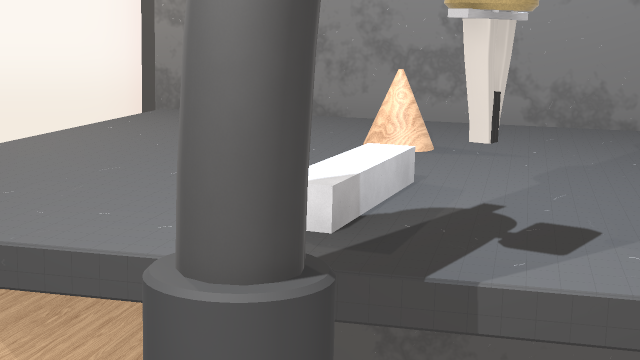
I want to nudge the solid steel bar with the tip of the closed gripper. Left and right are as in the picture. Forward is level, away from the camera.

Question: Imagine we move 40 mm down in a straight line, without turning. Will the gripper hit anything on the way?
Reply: No.
